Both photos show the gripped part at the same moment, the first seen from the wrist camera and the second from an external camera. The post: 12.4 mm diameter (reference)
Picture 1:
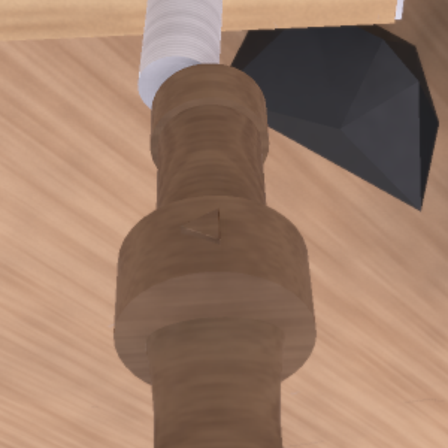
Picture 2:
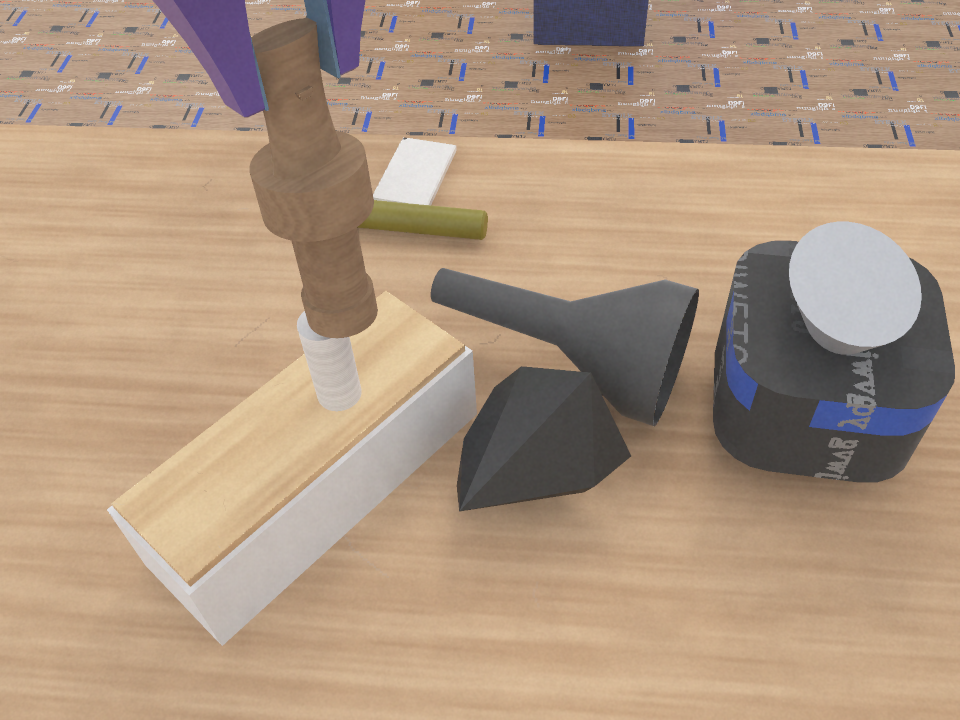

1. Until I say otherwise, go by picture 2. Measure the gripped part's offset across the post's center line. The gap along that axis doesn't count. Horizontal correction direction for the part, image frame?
left
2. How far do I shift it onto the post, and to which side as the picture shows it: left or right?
5.8 mm to the left
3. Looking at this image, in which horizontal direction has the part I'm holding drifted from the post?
To the right.
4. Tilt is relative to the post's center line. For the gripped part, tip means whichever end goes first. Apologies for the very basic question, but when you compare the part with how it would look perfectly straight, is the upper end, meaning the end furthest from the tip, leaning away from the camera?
Yes
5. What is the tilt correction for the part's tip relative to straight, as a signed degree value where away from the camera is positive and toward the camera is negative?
+7°
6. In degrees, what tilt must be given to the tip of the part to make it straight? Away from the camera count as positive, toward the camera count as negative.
+7°
